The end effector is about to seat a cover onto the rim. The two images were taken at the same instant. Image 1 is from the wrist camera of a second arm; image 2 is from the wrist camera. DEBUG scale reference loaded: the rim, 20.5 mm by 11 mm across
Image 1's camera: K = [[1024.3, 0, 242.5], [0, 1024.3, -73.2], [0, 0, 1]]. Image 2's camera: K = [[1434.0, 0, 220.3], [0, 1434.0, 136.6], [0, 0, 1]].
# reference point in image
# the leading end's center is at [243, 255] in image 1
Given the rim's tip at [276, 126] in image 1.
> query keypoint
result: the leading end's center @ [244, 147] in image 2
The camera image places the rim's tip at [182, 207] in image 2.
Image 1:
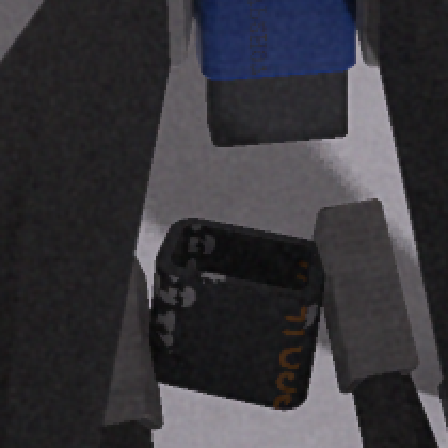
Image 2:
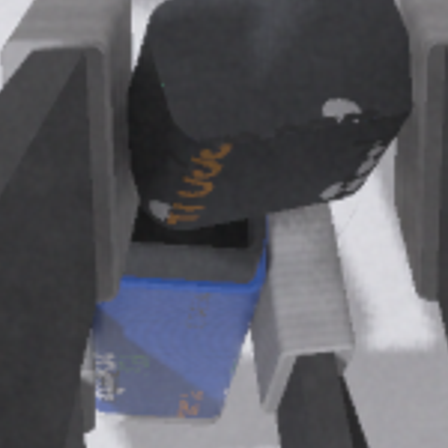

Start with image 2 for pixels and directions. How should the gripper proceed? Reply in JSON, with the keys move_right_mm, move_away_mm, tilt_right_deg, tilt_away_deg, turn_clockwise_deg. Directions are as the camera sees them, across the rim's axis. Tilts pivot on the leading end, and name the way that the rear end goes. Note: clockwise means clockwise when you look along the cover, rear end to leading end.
{"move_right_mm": -5.8, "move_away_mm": 0.1, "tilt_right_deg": -6, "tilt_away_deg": -4, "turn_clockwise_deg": 18}

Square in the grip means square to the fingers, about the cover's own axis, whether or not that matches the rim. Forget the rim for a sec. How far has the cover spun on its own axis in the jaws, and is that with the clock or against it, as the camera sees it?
17 degrees against the clock
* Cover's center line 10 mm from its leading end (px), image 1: [237, 310]
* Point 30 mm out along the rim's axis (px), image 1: [279, 299]
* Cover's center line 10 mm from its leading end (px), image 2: [264, 103]
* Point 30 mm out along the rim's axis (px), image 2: [197, 100]
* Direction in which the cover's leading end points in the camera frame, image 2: [-0.20, 0.46, 0.87]
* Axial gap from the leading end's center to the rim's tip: 21.0 mm
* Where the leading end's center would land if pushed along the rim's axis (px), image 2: [228, 217]
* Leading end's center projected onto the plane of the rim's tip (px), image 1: [239, 132]
